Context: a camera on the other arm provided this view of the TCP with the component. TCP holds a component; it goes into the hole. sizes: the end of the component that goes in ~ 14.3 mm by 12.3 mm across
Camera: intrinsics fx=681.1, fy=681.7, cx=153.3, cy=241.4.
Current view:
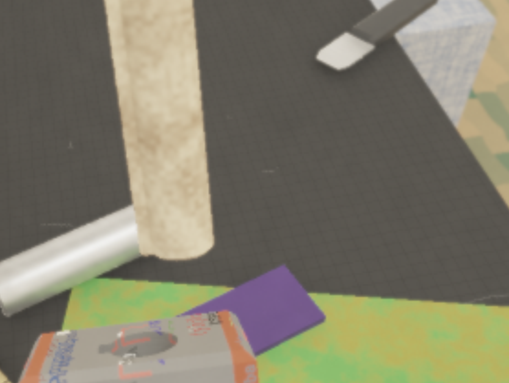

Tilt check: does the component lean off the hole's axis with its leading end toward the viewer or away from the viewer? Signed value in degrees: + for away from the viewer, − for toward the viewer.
+13

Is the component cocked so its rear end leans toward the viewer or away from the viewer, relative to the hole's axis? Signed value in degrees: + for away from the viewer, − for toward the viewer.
-13

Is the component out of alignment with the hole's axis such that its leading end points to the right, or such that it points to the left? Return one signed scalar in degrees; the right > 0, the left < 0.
0

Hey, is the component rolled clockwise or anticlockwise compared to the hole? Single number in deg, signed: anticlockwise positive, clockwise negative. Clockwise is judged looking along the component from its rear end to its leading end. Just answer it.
+3

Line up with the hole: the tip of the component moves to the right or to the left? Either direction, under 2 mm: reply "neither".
left

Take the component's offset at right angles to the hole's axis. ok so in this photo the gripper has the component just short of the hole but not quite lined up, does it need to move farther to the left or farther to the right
farther to the left

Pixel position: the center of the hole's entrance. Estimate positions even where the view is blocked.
[142, 343]

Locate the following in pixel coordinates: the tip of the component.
[181, 248]

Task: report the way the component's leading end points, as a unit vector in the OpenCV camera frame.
[0.12, 0.90, 0.41]

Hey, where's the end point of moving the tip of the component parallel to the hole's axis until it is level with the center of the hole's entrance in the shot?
[192, 337]

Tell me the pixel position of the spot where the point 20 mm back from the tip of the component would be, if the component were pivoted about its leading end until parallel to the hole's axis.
[169, 144]
